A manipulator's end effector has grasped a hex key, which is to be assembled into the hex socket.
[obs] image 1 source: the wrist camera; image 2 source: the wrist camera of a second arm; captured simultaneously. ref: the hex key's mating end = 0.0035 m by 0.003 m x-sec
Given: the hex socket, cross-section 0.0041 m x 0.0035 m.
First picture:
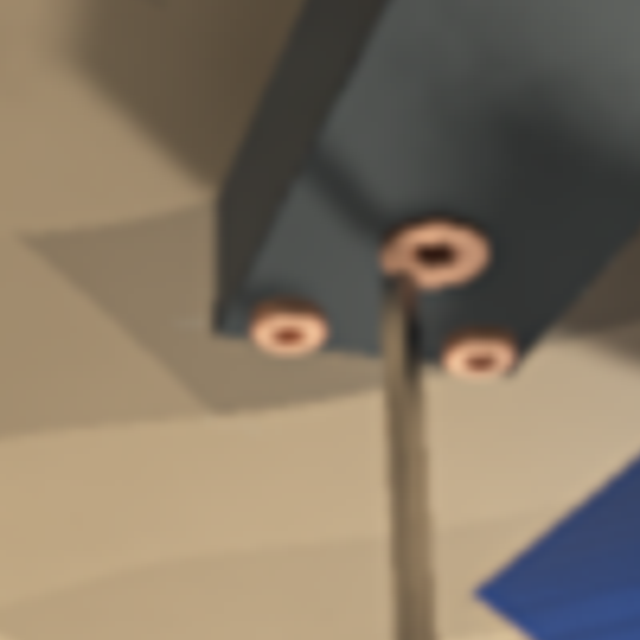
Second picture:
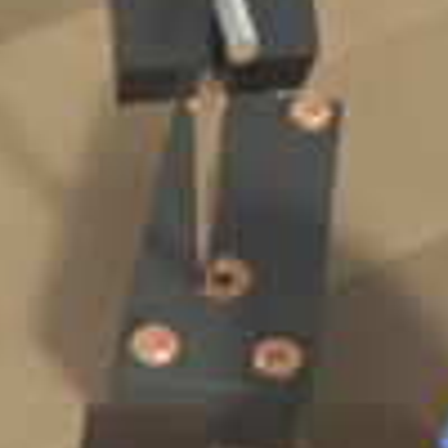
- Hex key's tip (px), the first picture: [398, 277]
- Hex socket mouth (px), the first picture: [434, 256]
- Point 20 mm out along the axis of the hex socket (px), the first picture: [445, 483]
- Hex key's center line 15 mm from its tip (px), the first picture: [406, 442]
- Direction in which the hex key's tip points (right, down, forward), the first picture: [-0.01, -0.90, 0.44]
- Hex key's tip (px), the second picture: [204, 280]
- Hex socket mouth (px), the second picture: [222, 277]
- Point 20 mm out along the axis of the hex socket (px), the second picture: [225, 181]
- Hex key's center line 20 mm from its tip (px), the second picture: [206, 181]
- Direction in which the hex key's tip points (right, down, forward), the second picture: [0.02, 0.72, 0.70]
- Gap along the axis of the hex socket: 1 mm
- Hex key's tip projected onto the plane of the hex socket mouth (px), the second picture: [204, 285]
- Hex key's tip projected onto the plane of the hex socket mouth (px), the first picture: [398, 265]
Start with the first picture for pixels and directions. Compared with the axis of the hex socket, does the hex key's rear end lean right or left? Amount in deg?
0 degrees
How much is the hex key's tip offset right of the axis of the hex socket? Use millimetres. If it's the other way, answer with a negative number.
-3
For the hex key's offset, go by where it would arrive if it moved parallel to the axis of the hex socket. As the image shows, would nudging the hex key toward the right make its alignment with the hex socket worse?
No
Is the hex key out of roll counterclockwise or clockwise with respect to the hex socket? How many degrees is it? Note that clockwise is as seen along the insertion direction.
Unclear from this view: somewhere between 27 degrees clockwise and 32 degrees counterclockwise. I'd look again from closer, or from another side.
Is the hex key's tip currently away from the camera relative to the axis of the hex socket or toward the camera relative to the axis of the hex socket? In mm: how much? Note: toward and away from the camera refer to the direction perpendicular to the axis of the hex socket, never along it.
1 mm away
